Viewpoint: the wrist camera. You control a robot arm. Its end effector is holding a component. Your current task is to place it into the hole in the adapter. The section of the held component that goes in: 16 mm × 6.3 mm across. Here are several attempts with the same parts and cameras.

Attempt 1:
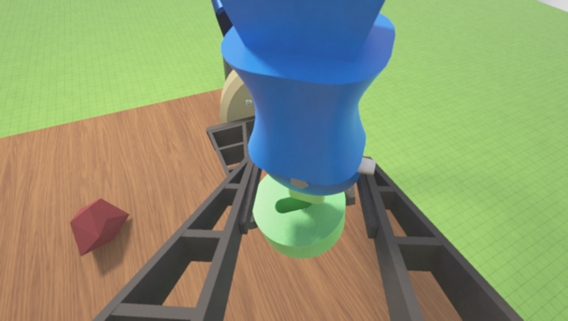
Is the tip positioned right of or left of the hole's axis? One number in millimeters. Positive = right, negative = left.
+6
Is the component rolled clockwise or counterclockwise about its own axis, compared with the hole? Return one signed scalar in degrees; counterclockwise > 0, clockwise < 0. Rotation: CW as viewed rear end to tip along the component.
-30
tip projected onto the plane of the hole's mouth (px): (307, 200)
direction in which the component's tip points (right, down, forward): [0.06, 0.59, 0.80]
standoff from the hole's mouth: 5 mm

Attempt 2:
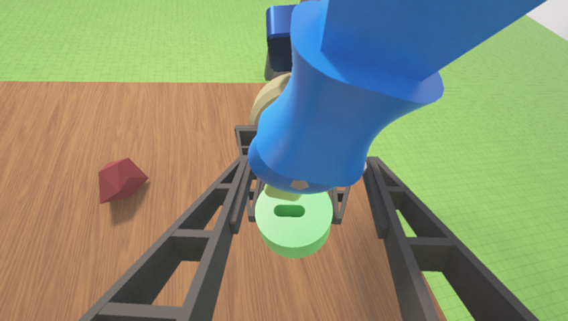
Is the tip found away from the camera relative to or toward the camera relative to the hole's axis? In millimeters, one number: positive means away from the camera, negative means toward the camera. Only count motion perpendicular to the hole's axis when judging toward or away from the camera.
-7
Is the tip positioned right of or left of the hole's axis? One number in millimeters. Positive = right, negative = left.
-2
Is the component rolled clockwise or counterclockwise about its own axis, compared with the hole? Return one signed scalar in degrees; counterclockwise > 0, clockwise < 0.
0
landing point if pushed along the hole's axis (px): (286, 222)
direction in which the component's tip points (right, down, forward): [-0.28, 0.55, 0.79]
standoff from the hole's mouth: 31 mm
